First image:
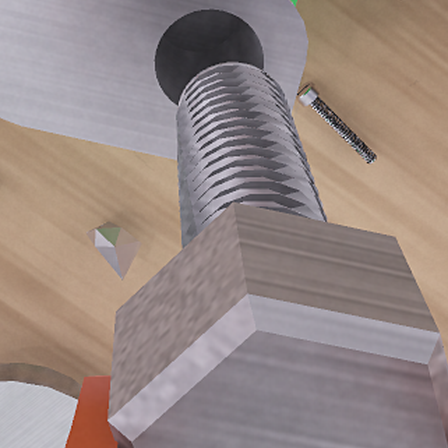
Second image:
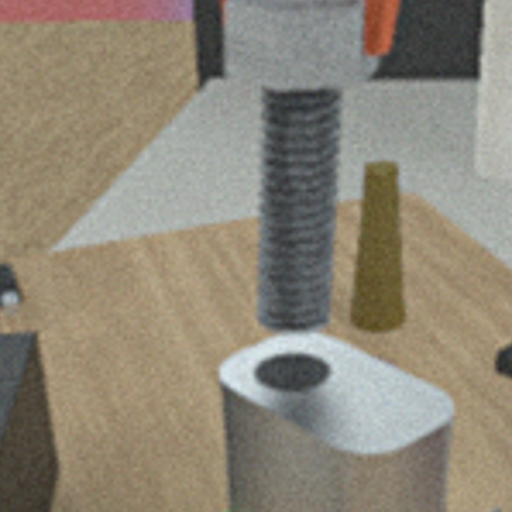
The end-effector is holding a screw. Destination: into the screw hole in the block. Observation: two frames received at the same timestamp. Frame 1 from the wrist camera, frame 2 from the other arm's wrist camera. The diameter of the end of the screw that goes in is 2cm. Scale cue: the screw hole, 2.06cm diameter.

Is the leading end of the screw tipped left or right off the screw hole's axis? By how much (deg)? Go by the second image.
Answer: Left, 3°

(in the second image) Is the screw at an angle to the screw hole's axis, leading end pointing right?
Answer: No

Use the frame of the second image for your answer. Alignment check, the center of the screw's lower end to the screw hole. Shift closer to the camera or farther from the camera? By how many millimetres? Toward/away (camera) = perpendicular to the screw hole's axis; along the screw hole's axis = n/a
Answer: Closer, 6 mm

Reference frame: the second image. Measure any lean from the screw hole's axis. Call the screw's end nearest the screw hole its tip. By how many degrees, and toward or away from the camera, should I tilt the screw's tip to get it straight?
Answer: 3 degrees, away from the camera.

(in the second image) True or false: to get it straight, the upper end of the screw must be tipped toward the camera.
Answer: True
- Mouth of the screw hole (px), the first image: (209, 62)
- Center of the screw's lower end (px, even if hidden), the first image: (231, 112)
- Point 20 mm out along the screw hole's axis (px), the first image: (217, 97)
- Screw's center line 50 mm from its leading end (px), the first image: (262, 277)
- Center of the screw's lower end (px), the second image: (293, 320)
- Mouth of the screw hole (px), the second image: (292, 371)
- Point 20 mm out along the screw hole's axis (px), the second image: (291, 302)
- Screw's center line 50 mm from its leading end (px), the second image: (300, 127)
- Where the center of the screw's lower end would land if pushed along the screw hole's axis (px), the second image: (294, 359)
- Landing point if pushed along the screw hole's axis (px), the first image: (226, 91)
